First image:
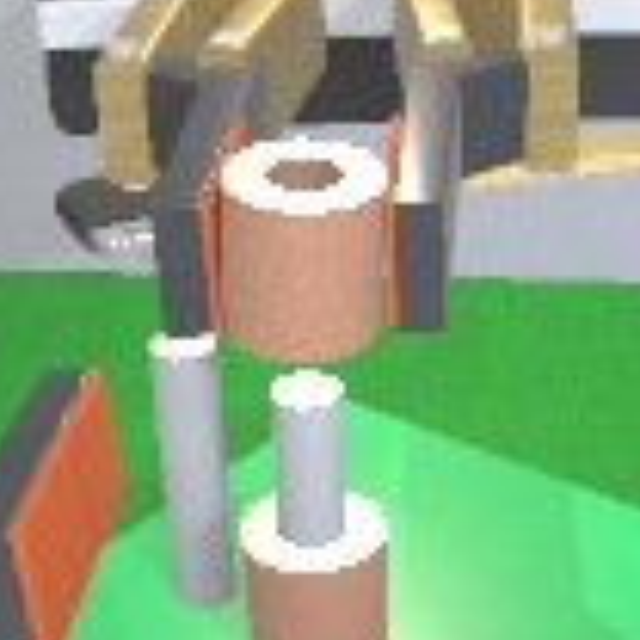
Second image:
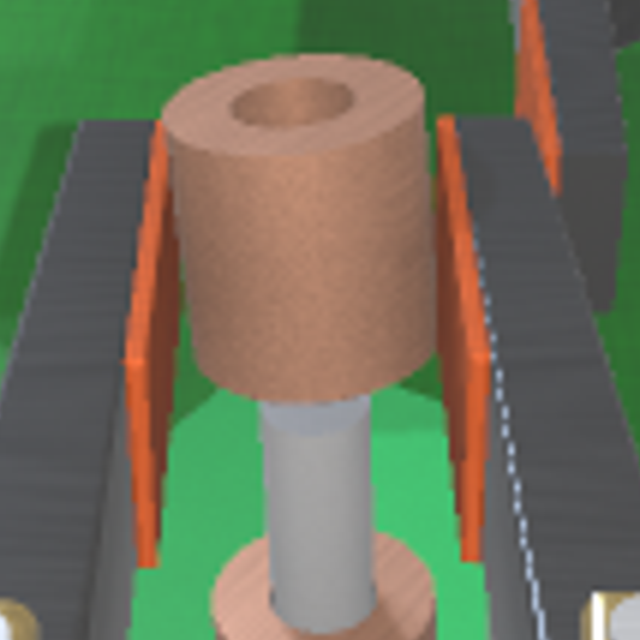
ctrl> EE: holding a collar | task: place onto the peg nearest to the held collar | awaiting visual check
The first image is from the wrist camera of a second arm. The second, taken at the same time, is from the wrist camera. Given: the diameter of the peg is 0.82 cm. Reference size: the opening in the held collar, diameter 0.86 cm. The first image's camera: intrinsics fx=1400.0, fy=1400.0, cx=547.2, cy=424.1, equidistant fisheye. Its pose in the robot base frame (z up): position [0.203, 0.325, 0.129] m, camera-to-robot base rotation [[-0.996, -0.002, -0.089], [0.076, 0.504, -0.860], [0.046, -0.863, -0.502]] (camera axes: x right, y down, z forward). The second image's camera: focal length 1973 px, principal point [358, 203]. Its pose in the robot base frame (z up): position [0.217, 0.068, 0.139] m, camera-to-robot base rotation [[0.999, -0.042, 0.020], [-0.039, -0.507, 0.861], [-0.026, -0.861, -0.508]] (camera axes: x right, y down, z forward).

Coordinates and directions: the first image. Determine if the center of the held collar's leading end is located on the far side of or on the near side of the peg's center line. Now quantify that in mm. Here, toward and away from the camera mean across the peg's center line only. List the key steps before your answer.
The first image: bottom at [301, 322], peg at [305, 390]
The second image: bottom at [317, 341], peg at [314, 402]
Let g be the gap along the axis, d the offset away from the first image's camera, and s the offset to the right in the first image
s ≈ -0.2 mm
In the first image it looks 7.6 mm out along the axis: 0.88 g + 0.48 d = 7.6
In the second image it looks 4.2 mm out along the axis: 0.81 g - 0.59 d - 0.05 s = 4.2
Solving: g = 7.2 mm, d = 2.7 mm
So: 2.7 mm to the far side

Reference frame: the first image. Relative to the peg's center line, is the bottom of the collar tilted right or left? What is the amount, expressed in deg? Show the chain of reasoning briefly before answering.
Bottom at [301, 322]
10 mm back along its center line: [302, 244]
If it were straight, that would be at [298, 240]
The difference has a component of 3.9 px right
At about 9.17 px/mm, that's 3.9 / 9.17 = 0.4 mm
Its rear end leans asin(0.4 / 10) = 2° that way, so its bottom points left
So: 2 degrees left

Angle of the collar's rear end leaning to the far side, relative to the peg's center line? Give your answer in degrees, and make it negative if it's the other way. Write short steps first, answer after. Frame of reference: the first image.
If it were straight, the collar would be seen about 64° from end-on
It's seen about 58° from end-on
Its rear end leans 64 - 58 = 6° to the near side, so its bottom points to the far side
So: -6
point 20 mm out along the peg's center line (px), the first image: [299, 225]
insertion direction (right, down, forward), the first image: [-0.05, 0.86, 0.50]
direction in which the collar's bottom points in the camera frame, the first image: [-0.10, 0.81, 0.57]
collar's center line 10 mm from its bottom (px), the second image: [304, 215]
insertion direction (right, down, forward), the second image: [0.03, 0.86, 0.51]
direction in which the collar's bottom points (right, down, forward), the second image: [0.08, 0.90, 0.43]
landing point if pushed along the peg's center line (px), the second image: [321, 423]
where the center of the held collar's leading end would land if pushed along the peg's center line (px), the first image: [303, 379]
